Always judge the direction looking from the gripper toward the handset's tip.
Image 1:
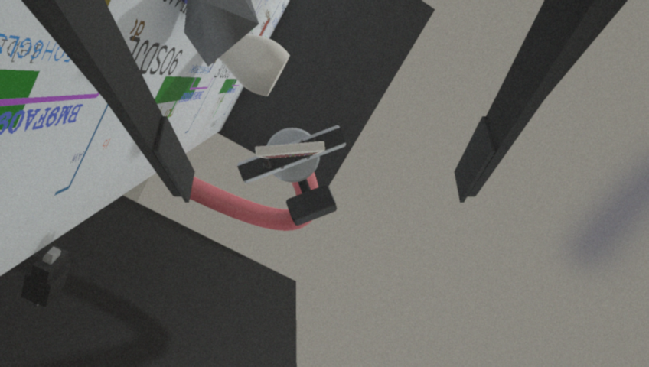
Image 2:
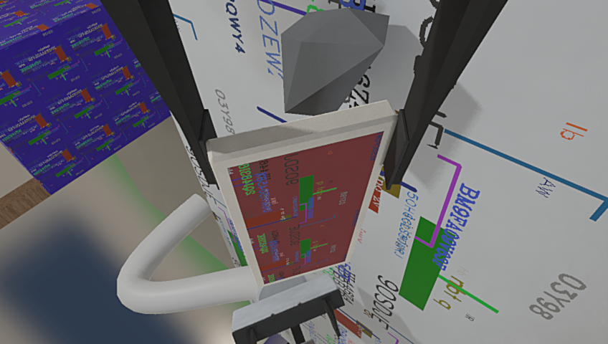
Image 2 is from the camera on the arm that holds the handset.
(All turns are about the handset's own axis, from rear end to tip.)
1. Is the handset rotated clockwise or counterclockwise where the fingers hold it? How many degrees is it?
Counterclockwise, 16.1°
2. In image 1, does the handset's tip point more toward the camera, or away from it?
Toward
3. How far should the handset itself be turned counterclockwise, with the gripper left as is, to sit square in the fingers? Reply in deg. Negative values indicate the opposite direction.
-16.1
